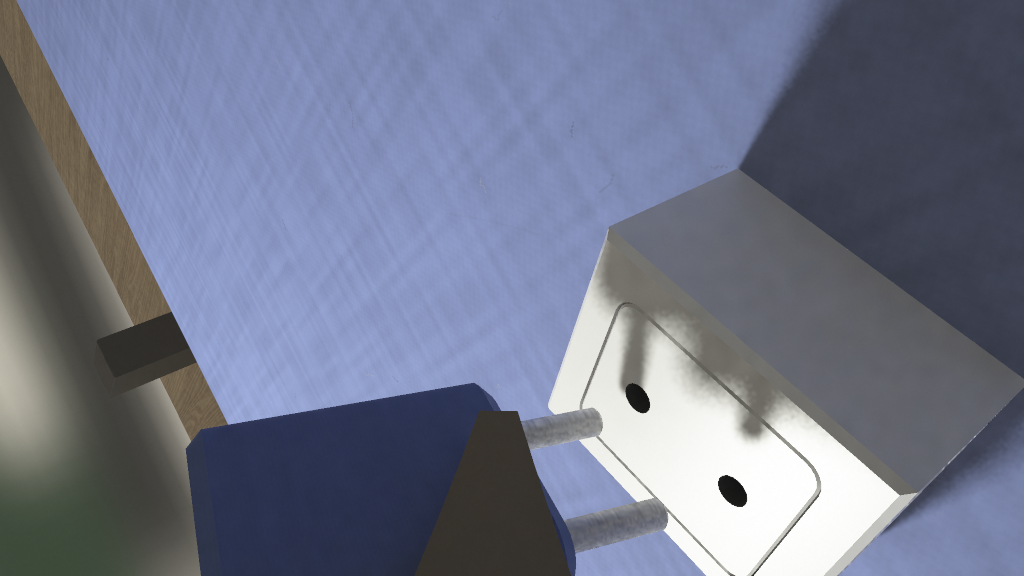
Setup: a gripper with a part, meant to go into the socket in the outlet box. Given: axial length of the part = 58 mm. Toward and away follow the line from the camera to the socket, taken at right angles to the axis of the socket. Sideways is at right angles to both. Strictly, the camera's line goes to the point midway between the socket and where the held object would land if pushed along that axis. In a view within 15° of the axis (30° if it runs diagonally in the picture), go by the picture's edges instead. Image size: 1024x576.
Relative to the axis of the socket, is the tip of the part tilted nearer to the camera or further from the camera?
Nearer
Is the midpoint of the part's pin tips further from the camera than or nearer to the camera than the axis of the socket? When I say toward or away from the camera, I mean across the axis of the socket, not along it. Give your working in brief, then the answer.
Tip at [627, 464], socket at [683, 443]
Gap along the axis ≈ 7.9 mm
Pushed straight in, it lands at [663, 439]
Its miss has a component of 13.9 px further from the camera
Scale that way ≈ 4.14 px/mm
Offset = 13.9 / 4.14 = 3.4 mm
Final answer: Further
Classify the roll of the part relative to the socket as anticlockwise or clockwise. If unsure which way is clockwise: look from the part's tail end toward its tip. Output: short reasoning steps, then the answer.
Across its tip, its midline runs from [591, 412] to [669, 524]
Matched to the socket, that would run from [594, 401] to [664, 535]
So it's rolled about 12° anticlockwise
Final answer: Anticlockwise
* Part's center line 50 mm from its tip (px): [270, 545]
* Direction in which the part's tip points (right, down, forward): [0.92, -0.12, 0.38]
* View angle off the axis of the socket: 52 degrees
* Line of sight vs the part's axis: 62 degrees
